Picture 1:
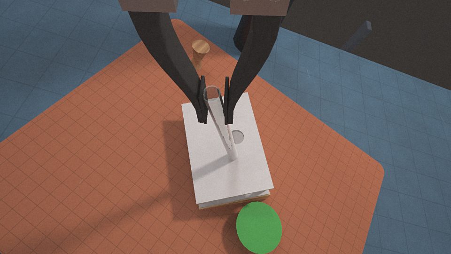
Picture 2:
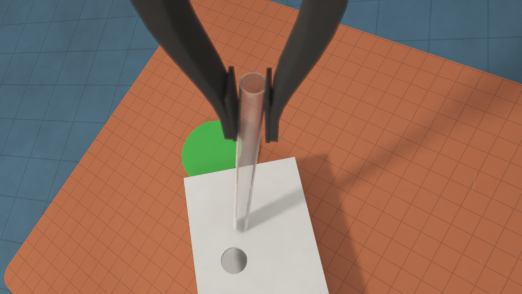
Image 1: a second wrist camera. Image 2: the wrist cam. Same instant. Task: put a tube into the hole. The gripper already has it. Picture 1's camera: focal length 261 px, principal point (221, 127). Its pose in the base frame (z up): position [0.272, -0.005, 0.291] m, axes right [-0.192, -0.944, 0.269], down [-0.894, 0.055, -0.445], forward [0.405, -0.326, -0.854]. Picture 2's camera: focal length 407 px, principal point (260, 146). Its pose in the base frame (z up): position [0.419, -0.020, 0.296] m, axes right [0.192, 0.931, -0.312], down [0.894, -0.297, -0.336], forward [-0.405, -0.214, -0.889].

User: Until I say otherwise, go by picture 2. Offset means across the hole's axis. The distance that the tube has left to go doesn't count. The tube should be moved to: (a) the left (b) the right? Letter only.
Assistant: a
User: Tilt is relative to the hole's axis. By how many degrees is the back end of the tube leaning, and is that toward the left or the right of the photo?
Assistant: 6°, toward the right.
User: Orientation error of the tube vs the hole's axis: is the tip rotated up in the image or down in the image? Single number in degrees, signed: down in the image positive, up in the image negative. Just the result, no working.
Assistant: +5
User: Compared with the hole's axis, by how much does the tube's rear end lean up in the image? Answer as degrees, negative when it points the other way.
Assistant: +5
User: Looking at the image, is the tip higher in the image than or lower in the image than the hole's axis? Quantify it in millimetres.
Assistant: Higher, 21.7 mm
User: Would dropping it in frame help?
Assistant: Yes
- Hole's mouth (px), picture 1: (236, 136)
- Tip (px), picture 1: (233, 155)
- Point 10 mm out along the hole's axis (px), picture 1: (236, 133)
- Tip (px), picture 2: (240, 225)
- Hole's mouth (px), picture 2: (234, 260)
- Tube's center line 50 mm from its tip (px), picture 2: (243, 196)
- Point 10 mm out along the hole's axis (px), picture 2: (232, 257)
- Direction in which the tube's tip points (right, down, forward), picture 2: [-0.07, 0.49, 0.87]
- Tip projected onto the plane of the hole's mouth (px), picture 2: (240, 226)
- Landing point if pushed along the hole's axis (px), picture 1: (233, 156)
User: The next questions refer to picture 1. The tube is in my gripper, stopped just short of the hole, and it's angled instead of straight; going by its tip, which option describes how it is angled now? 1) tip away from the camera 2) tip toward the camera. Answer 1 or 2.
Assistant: 1
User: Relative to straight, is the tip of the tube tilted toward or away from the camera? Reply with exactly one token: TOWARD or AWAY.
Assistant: AWAY
